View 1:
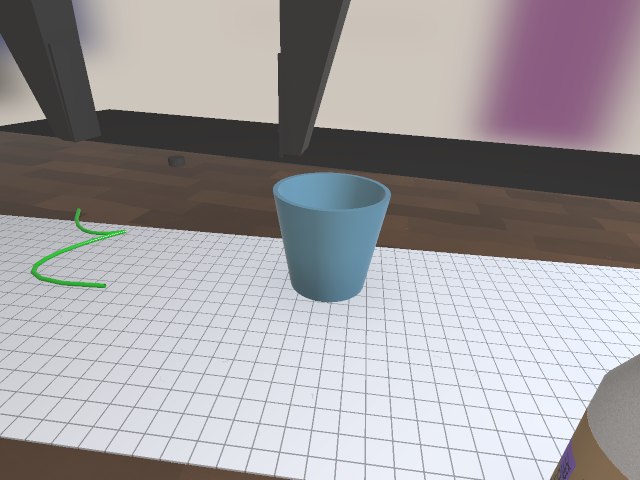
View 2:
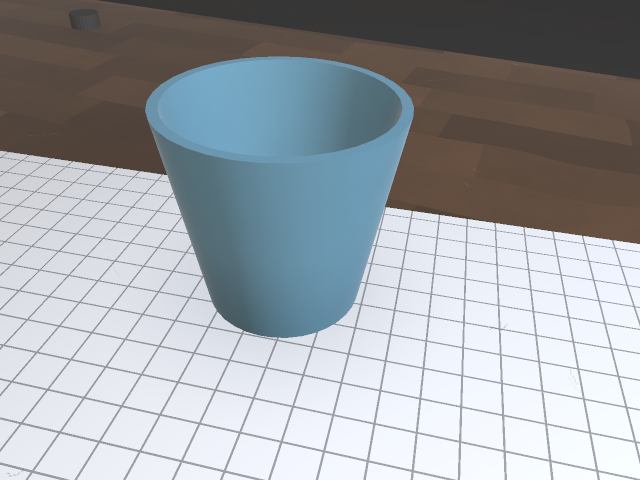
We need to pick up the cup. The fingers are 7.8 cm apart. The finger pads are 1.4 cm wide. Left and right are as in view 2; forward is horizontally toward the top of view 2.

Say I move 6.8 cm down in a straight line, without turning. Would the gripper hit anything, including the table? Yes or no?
No
